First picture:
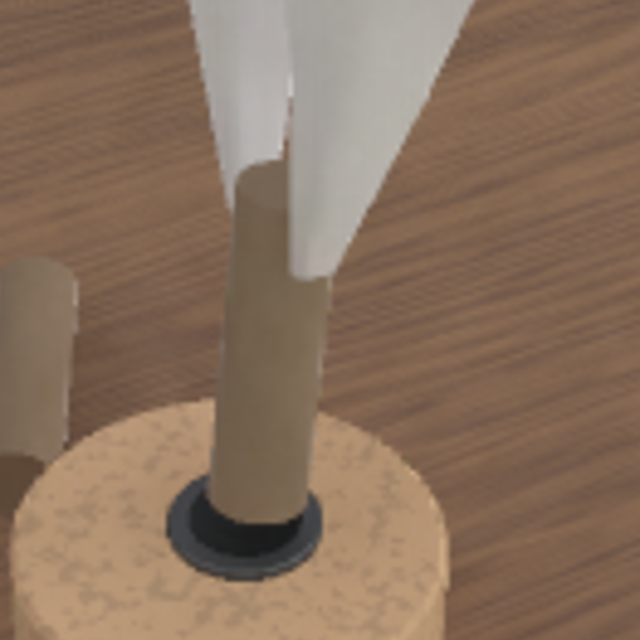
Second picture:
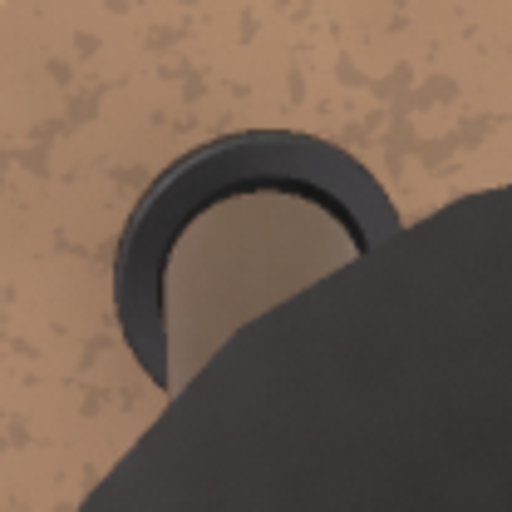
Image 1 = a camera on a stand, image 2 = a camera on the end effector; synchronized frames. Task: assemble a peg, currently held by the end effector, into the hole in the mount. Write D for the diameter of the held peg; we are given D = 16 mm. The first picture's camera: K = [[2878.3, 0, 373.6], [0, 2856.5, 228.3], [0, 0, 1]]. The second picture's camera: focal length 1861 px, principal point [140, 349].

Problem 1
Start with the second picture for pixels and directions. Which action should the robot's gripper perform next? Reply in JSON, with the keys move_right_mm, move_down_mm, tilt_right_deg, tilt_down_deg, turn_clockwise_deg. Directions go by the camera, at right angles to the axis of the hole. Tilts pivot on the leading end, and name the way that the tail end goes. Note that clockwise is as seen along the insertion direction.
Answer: {"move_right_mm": 1.3, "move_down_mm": 1.6, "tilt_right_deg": 9, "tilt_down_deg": -3, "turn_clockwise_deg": 0}
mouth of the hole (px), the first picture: [245, 517]
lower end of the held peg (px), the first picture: [257, 495]
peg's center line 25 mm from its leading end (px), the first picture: [270, 364]
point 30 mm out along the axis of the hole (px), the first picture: [244, 376]
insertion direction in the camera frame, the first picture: [-0.03, 0.79, 0.61]
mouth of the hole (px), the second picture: [265, 283]
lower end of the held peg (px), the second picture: [263, 286]
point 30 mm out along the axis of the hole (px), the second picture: [357, 421]
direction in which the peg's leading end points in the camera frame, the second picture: [0.00, -0.40, 0.92]
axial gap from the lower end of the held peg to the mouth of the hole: 5 mm
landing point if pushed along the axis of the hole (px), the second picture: [250, 266]
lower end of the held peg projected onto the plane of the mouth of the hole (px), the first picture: [257, 519]

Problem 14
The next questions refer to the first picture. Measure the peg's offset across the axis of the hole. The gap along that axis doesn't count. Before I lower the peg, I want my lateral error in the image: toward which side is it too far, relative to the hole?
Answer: The right.

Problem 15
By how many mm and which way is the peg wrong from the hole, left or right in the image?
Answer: 2 mm right

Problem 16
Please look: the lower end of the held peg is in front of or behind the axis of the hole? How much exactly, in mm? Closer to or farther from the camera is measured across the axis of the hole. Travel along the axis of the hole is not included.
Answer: 0 mm
